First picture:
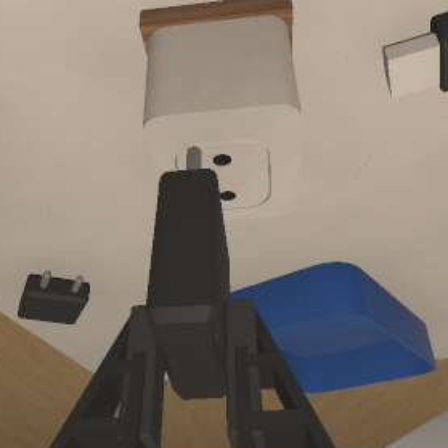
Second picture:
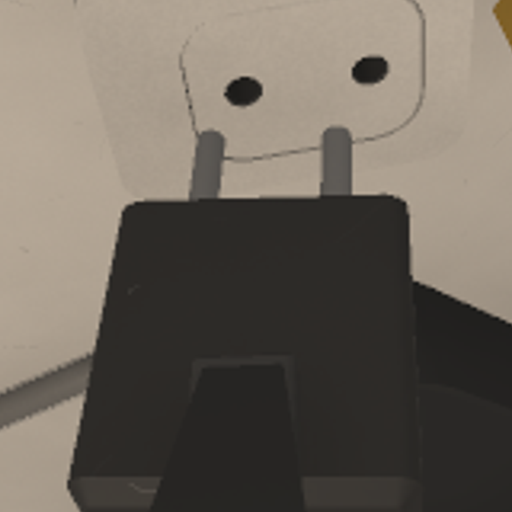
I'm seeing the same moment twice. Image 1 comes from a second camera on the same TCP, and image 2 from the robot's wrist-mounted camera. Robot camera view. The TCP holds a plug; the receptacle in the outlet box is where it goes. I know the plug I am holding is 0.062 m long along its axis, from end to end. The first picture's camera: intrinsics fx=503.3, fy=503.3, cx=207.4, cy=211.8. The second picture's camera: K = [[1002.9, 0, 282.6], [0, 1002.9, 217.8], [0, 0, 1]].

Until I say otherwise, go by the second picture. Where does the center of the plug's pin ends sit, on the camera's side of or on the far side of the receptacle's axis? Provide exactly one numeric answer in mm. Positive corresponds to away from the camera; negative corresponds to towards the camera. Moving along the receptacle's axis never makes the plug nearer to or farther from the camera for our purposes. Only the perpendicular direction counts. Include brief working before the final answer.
The second picture: leading end at (273, 136), receptacle at (307, 81)
The first picture: leading end at (198, 175), receptacle at (224, 179)
Let g be the gap along the axis, d the offset away from the second picture's camera, and s the offset to the right in the second picture
s ≈ -6.8 mm
In the second picture it looks 6.6 mm out along the axis: 0.65 g + 0.76 d + 0.03 s = 6.6
In the first picture it looks -7.9 mm across the axis (right is positive): -0.99 d + 0.16 s = -7.9
Solving: g = 2.4 mm, d = 6.9 mm
=> 6.9
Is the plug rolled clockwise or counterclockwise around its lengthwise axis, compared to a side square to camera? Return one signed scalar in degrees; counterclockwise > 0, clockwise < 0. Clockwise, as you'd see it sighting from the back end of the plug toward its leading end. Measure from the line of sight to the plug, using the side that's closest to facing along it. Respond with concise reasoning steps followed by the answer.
Across its leading end, its midline runs from (198, 138) to (350, 133)
Square to the camera, that would run from (197, 130) to (350, 141)
So it's rolled about 8° counterclockwise
=> 8
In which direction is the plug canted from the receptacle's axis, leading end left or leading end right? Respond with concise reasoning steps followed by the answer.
Leading end at (273, 136)
30 mm back along its center line: (262, 294)
If it were straight, that would be at (307, 290)
The difference has a component of 44.9 px left
At about 7.61 px/mm, that's 44.9 / 7.61 = 5.9 mm
Its back end leans asin(5.9 / 30) = 11° that way, so its leading end points right
=> Right
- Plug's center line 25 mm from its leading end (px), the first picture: (196, 237)
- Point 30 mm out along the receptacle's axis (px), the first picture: (228, 264)
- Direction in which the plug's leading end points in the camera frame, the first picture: [0.01, -0.72, 0.70]
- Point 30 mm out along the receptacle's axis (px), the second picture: (347, 231)
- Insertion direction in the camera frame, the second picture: [-0.15, -0.73, 0.67]
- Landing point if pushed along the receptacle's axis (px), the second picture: (271, 125)
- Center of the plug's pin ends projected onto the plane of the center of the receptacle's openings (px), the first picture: (198, 169)
